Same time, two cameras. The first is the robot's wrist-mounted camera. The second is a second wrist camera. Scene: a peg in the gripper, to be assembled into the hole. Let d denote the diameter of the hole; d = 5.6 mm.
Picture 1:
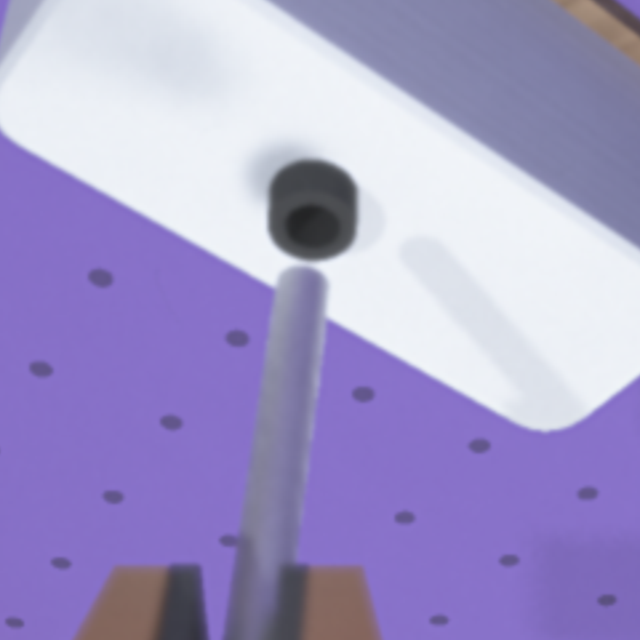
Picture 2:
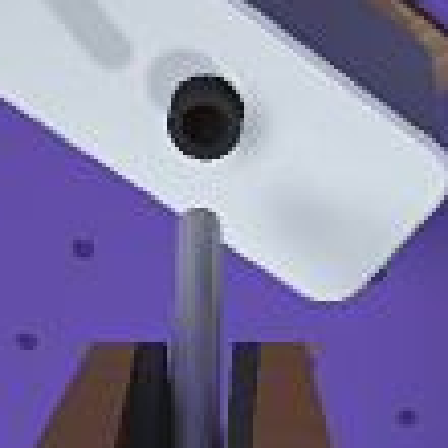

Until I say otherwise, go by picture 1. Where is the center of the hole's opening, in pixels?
(312, 227)
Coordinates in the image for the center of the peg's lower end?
(303, 282)
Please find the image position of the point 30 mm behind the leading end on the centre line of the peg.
(266, 551)
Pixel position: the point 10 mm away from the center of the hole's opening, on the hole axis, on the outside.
(308, 297)
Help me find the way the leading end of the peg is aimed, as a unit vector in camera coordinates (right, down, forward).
[0.07, -0.84, 0.54]
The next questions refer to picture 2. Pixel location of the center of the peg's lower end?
(199, 225)
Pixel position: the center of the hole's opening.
(204, 126)
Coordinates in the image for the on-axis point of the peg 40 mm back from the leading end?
(195, 418)
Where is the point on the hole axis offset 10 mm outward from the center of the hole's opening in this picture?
(198, 162)
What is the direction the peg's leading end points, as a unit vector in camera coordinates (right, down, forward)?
[-0.07, -0.53, 0.85]
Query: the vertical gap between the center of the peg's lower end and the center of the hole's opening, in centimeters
1.43 cm
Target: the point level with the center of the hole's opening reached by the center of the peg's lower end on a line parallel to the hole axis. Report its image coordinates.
(207, 169)
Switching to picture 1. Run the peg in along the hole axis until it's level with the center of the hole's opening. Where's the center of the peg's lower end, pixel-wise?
(309, 180)
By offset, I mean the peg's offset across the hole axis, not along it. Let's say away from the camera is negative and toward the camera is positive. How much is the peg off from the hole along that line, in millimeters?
+5.9 mm
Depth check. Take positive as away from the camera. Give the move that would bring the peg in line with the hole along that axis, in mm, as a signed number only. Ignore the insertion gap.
+5.9
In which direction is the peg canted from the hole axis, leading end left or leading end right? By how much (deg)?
right, 3 deg
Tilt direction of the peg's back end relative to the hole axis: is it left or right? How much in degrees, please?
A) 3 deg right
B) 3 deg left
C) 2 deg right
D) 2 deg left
B
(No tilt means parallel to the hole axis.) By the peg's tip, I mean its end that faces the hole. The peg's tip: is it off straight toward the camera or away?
Toward, by 3°.
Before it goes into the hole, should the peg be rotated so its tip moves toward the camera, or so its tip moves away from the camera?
It should be rotated so its tip moves away from the camera.
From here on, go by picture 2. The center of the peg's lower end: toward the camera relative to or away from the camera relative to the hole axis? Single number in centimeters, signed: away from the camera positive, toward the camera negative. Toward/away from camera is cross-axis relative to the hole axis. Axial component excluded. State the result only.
0.58
